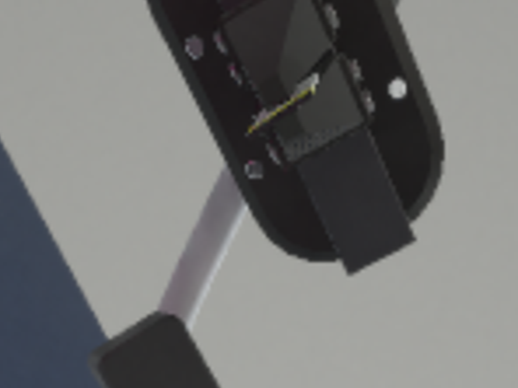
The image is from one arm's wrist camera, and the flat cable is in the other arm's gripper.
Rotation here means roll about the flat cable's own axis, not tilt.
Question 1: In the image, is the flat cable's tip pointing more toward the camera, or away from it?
Toward
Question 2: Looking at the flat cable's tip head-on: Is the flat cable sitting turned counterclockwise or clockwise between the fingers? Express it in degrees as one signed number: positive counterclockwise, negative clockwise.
4
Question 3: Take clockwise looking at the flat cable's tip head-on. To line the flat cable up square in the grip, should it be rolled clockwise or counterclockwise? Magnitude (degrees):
Clockwise, 4°
